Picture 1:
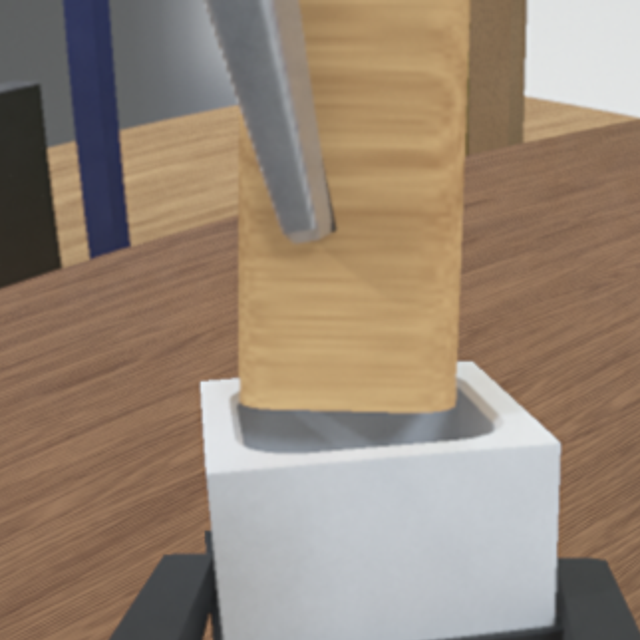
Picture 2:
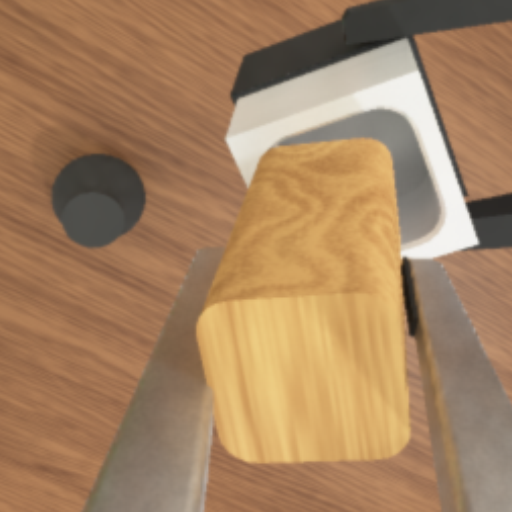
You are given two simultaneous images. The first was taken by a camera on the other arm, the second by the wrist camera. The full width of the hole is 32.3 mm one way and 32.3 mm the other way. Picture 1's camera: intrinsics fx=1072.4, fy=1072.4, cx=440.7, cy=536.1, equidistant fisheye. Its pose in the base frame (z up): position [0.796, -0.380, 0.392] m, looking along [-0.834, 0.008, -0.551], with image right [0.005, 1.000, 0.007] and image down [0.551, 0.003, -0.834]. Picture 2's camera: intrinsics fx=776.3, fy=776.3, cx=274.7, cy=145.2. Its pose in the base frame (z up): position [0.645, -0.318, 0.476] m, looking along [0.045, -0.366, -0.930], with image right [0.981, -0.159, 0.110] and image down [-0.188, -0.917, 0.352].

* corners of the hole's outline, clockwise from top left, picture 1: (233, 387), (449, 370), (510, 434), (246, 456)
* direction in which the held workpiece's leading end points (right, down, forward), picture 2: [0.12, -0.36, 0.92]
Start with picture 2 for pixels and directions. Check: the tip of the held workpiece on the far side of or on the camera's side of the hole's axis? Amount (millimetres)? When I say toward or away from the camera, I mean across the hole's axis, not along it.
far side, 2 mm
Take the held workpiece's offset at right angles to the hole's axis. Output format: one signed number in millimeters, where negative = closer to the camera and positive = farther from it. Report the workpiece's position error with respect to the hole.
2
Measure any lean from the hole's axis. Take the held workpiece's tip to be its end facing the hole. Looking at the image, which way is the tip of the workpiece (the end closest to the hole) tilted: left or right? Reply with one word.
right
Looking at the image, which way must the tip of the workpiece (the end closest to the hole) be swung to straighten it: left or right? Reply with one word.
left
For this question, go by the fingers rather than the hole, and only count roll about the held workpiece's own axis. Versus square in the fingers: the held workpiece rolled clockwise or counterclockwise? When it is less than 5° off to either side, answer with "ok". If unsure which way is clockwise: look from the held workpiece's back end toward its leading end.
counterclockwise
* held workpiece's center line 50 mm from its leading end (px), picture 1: (360, 22)
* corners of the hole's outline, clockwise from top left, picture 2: (255, 151), (403, 99), (450, 232), (310, 275)
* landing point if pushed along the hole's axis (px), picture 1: (352, 396)
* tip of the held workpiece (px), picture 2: (328, 204)
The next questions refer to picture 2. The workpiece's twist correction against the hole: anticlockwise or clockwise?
The twist correction is anticlockwise.
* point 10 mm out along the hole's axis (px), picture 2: (355, 214)
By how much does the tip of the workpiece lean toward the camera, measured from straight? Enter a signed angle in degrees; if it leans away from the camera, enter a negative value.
-2.1°
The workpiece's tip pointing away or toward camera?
away
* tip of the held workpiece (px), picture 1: (351, 387)
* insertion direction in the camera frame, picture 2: [0.06, -0.39, 0.92]
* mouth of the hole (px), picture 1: (359, 407)
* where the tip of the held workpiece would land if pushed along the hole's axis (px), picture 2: (328, 201)
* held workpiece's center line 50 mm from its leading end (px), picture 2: (309, 344)
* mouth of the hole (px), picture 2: (354, 192)
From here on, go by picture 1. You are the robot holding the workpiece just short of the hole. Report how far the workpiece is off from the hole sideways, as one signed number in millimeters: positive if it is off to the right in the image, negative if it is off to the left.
-1 mm
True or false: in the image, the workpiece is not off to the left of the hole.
False
